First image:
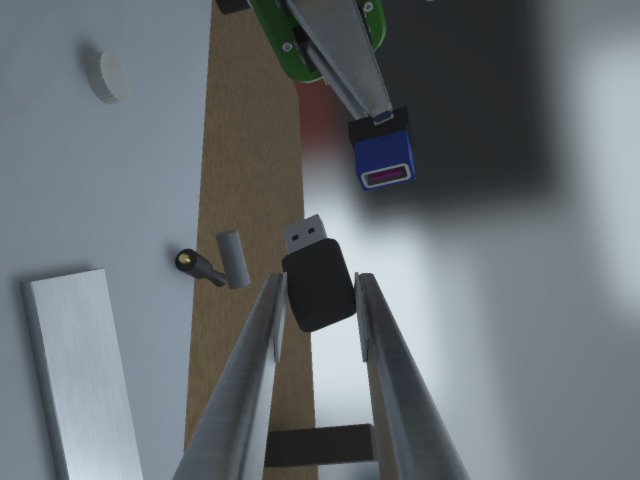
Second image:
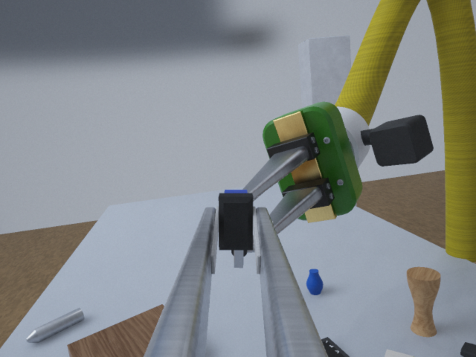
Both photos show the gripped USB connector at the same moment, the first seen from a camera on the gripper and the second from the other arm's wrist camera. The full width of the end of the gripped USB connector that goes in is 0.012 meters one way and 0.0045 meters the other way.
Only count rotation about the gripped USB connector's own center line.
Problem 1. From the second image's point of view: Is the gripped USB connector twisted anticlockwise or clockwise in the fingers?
clockwise
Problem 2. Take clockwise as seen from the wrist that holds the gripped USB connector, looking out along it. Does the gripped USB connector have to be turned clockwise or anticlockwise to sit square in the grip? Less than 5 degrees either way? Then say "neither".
clockwise
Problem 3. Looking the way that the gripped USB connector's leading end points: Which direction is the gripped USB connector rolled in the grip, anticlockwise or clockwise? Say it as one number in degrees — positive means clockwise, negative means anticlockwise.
-22
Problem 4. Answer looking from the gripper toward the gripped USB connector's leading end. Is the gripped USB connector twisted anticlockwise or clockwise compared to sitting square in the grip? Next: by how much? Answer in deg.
22 degrees anticlockwise
